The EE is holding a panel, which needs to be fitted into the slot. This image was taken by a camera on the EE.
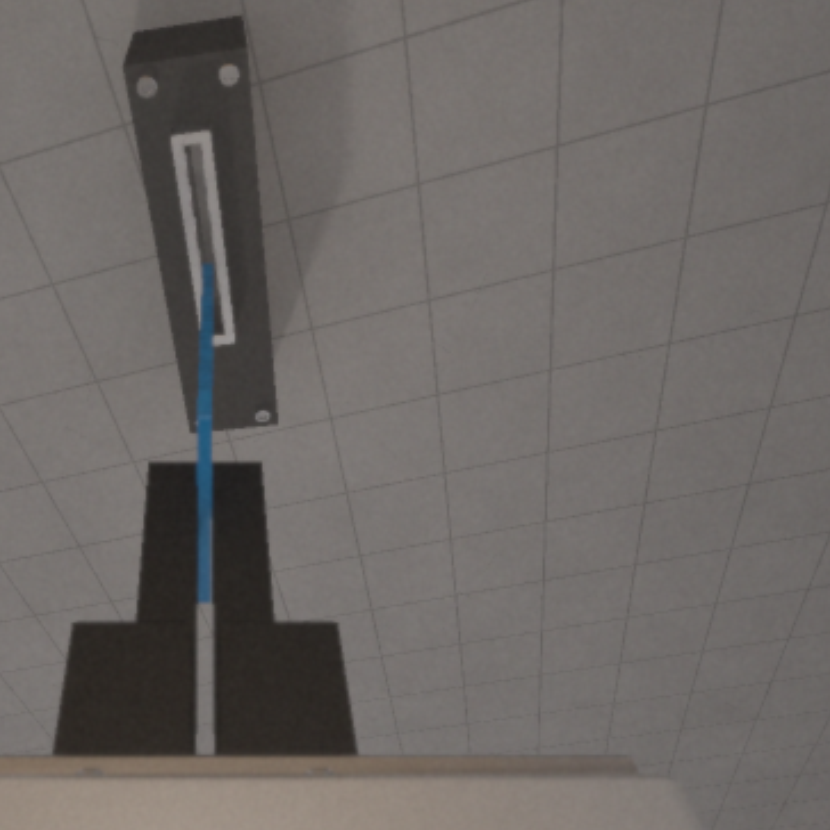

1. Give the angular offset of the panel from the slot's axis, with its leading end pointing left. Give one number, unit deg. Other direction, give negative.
0
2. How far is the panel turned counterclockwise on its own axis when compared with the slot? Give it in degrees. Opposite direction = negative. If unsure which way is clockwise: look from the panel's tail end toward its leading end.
-8
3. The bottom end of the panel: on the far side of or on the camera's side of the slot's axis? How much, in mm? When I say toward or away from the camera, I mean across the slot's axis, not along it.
Far side, 20 mm
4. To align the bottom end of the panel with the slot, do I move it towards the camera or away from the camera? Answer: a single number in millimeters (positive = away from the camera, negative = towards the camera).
-20
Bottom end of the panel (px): (207, 358)
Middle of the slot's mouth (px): (206, 249)
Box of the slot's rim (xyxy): [184, 144, 224, 336]
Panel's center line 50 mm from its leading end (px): (205, 471)
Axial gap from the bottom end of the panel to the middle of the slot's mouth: 28 mm
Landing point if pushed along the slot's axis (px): (207, 309)
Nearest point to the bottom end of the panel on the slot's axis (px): (205, 295)
